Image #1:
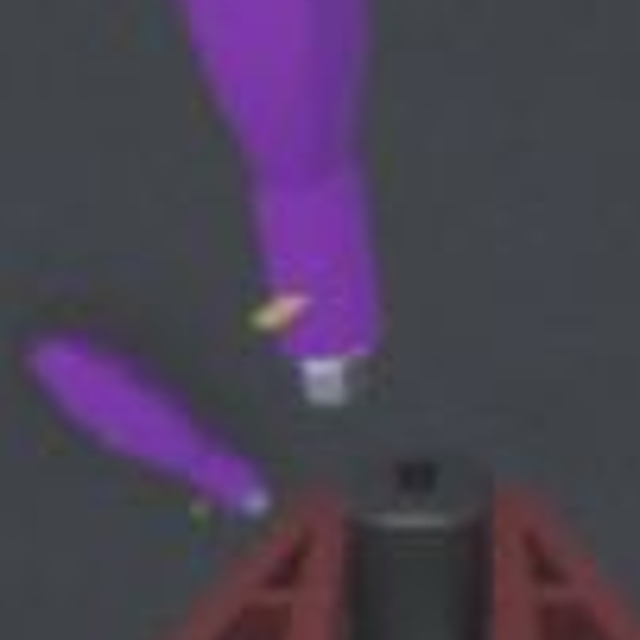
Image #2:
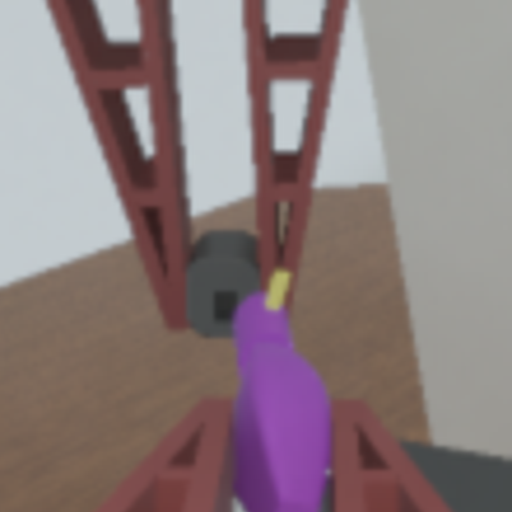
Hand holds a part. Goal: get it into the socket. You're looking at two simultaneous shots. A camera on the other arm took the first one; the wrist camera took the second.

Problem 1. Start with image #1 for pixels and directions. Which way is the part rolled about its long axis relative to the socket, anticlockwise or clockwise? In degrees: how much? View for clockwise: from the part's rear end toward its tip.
Unclear from this view: somewhere between 39° clockwise and 1° clockwise. A closer look or another angle would help.

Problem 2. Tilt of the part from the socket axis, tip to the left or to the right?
Right

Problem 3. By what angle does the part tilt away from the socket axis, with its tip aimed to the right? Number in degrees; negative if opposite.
6

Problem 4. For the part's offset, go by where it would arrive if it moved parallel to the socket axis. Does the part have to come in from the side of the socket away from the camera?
No

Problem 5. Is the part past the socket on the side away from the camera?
No

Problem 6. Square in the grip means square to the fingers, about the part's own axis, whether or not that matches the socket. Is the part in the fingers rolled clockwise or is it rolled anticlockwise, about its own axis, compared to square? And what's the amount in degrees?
Hard to tell from this view: somewhere between 37° clockwise and 1° anticlockwise. I'd look again from closer, or from another side.
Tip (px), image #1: (339, 391)
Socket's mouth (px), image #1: (414, 476)
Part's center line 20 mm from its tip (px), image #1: (305, 175)
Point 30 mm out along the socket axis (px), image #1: (407, 169)
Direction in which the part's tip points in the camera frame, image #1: [0.12, 0.91, 0.39]
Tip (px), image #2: (258, 309)
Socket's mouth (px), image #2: (225, 306)
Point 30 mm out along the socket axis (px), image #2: (212, 376)
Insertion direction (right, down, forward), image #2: [0.01, -0.44, 0.90]
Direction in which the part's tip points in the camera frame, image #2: [-0.10, -0.49, 0.87]
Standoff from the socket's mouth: 10 mm
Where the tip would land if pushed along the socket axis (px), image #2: (260, 288)
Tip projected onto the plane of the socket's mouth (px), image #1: (344, 491)
